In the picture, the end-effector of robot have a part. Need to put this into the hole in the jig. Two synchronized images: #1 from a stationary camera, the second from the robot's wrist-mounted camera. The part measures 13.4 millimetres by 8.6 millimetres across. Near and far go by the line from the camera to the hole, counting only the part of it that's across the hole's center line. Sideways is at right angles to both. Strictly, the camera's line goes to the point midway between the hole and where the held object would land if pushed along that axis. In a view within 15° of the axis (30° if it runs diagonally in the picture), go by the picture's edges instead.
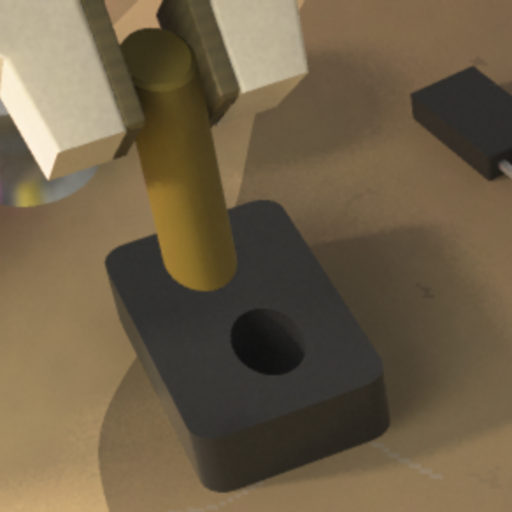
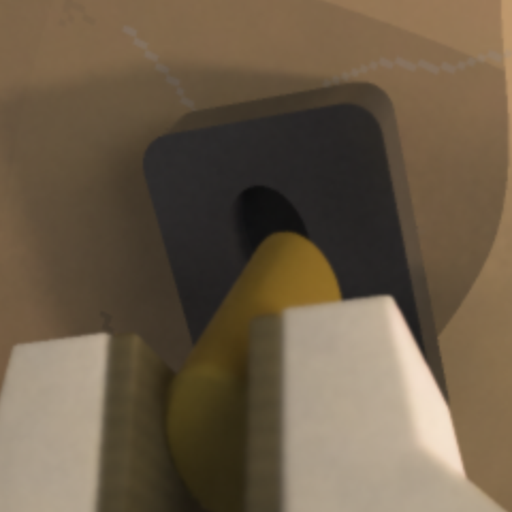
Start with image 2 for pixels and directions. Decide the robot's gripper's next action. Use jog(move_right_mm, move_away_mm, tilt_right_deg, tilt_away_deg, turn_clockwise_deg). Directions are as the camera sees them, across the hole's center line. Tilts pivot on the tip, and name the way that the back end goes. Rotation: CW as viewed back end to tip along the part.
jog(-4.8, 4.1, 0, 0, 0)
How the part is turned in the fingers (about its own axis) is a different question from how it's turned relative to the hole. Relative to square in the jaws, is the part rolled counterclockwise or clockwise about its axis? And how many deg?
0.0°
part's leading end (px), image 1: (200, 261)
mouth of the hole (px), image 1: (267, 341)
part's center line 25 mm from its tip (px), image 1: (162, 87)
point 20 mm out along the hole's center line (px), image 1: (243, 217)
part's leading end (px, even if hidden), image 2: (297, 296)
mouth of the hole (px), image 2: (269, 247)
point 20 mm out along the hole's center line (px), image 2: (223, 322)
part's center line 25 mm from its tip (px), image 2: (233, 422)
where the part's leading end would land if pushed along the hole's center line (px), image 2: (326, 239)
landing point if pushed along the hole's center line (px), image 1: (221, 357)
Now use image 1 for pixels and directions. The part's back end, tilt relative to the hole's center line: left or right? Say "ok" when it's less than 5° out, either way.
ok
